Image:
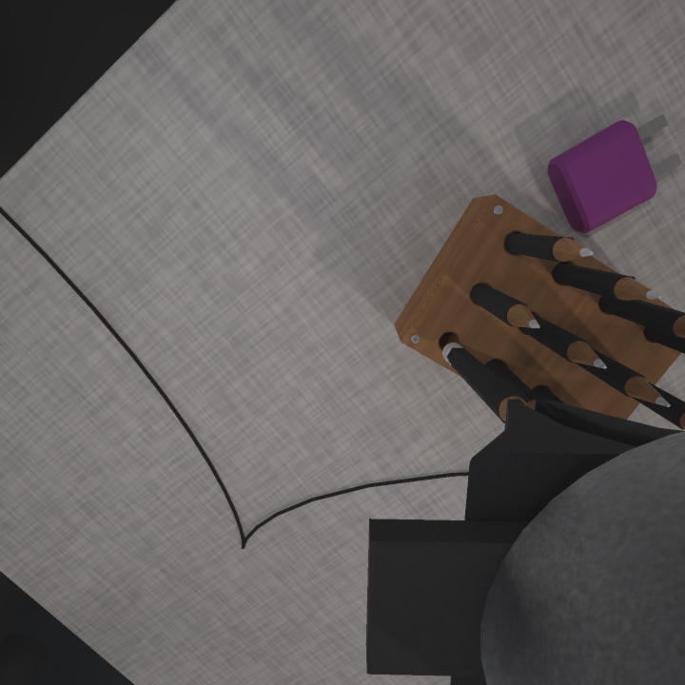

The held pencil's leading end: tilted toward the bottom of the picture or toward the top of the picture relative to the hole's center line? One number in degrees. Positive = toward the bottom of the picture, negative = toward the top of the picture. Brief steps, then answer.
Leading end at [452, 352]
50 mm back along its center line: [479, 377]
If it were straight, that would be at [478, 387]
The difference has a component of 9.6 px toward the top of the picture
At about 2.34 px/mm, that's 9.6 / 2.34 = 4.1 mm
Its back end leans asin(4.1 / 50) = 5° that way, so its leading end points toward the bottom of the picture
Answer: +5
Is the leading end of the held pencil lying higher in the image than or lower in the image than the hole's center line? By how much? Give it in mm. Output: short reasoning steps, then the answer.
Leading end at [452, 352], hole at [449, 342]
Gap along the axis ≈ 7.6 mm
Pushed straight in, it lands at [449, 348]
Its miss has a component of 5.6 px toward the bottom of the picture
Scale that way ≈ 1.82 px/mm
Offset = 5.6 / 1.82 = 3.1 mm
Answer: lower, 3.1 mm
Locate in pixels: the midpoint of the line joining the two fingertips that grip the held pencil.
[524, 423]
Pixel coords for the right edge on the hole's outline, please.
[460, 342]
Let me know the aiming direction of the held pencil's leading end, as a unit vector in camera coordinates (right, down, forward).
[0.01, -0.19, 0.98]
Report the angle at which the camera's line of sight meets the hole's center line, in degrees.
19°
